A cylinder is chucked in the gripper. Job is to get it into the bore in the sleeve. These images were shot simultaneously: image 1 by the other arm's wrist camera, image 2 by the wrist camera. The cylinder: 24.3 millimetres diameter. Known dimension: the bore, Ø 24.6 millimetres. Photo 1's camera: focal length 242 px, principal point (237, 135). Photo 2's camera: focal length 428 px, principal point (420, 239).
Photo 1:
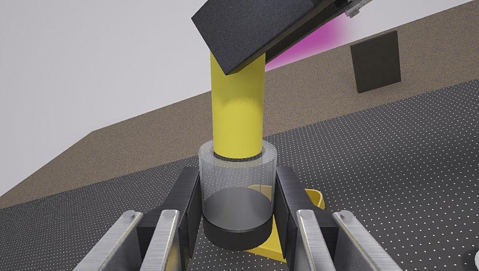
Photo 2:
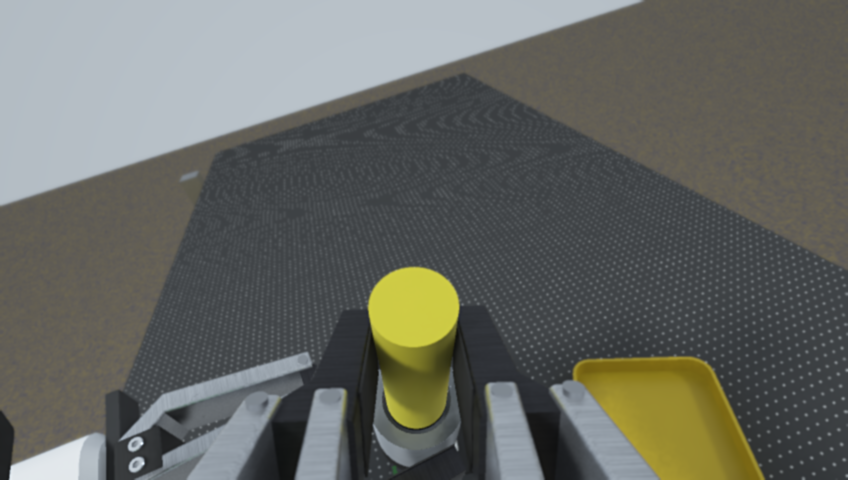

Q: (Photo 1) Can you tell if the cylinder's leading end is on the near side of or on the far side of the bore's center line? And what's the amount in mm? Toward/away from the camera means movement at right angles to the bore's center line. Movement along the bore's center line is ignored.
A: 0.0 mm
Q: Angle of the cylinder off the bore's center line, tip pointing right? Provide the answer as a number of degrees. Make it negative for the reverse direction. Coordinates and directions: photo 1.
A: 0
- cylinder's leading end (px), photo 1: (237, 147)
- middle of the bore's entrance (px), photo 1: (237, 149)
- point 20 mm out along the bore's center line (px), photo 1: (237, 111)
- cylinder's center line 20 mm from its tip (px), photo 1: (237, 109)
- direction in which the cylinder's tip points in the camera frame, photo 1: [0.00, 0.94, 0.35]
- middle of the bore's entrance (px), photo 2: (416, 397)
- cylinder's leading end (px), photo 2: (416, 396)
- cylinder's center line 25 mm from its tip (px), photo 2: (415, 373)
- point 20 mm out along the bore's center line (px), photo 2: (415, 379)
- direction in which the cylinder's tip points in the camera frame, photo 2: [0.00, 0.62, 0.78]
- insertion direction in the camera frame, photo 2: [0.00, 0.62, 0.78]
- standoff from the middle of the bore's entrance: 0.9 mm
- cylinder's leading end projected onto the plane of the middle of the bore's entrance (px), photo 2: (416, 397)
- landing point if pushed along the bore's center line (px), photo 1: (237, 149)
